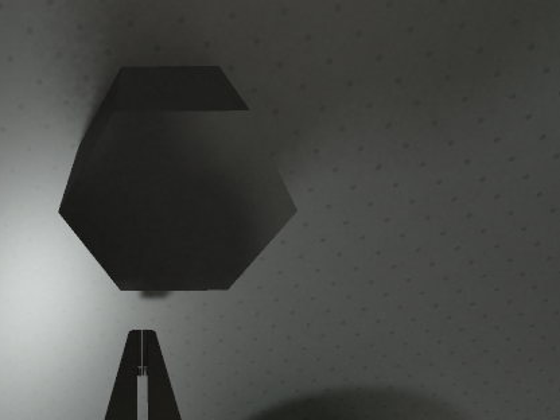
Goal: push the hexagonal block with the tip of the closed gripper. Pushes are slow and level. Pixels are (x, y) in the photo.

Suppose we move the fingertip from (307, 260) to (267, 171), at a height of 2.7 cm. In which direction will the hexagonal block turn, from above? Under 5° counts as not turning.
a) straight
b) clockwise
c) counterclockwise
c
